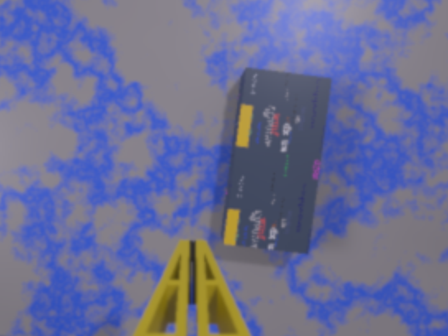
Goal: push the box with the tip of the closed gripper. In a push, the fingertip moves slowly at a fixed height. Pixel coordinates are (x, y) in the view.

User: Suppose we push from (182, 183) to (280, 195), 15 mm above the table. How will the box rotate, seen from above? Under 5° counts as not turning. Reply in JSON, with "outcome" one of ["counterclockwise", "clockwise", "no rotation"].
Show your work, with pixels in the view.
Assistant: In the view, it goes mostly right.
The center of mass is at (273, 161).
The push's line passes below the center of mass.
Pushing right, below the center of mass, turns it counterclockwise.
Answer: {"outcome": "counterclockwise"}
